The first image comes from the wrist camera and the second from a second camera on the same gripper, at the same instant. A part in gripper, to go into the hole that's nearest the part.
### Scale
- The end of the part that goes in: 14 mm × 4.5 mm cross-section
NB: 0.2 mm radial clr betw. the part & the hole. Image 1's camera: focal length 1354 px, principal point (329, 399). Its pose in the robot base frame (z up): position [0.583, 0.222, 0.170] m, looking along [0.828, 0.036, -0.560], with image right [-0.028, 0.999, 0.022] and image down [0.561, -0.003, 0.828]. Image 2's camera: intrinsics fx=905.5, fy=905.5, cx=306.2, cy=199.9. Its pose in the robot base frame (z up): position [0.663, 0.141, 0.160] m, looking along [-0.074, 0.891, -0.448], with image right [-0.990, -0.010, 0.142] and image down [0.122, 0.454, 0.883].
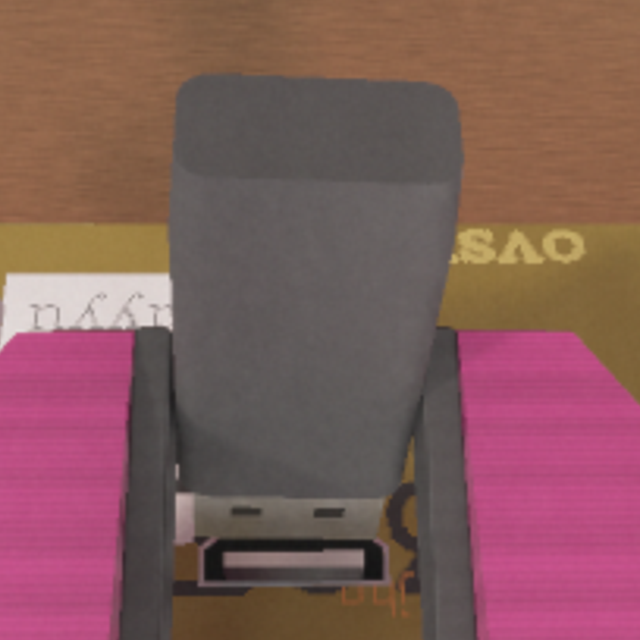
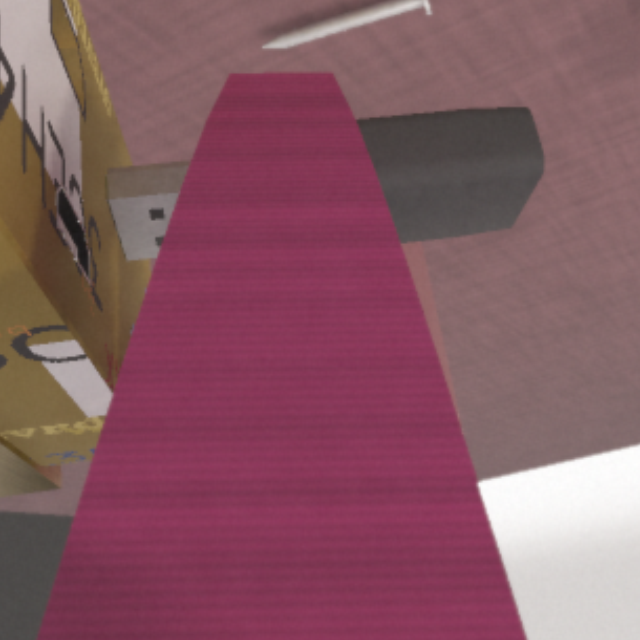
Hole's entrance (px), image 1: (294, 554)
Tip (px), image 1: (285, 514)
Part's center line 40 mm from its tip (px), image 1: (317, 147)
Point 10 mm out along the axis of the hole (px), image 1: (295, 491)
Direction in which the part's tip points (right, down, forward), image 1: [-0.07, 0.56, 0.82]
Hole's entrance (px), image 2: (74, 232)
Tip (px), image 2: (114, 212)
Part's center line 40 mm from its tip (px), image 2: (503, 171)
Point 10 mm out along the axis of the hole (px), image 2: (175, 220)
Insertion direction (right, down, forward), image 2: [-0.99, 0.12, -0.07]
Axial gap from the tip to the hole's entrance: 4.2 mm
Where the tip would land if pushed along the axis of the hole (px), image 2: (72, 217)
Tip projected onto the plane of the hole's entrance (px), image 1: (285, 539)
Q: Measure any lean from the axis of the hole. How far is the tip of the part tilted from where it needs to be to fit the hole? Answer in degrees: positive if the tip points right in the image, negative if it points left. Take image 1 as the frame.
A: -2°
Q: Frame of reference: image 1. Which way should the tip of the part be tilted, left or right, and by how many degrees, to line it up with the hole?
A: Right, 2 degrees
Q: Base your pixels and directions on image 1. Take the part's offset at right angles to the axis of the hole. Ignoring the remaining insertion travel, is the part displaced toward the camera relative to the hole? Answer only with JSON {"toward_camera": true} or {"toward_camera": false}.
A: {"toward_camera": false}
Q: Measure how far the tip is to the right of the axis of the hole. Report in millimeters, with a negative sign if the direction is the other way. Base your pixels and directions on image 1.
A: -0.7
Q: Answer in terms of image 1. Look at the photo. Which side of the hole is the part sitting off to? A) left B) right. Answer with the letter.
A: A
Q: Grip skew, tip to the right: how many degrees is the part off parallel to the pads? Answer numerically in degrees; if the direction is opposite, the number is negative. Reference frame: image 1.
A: -2
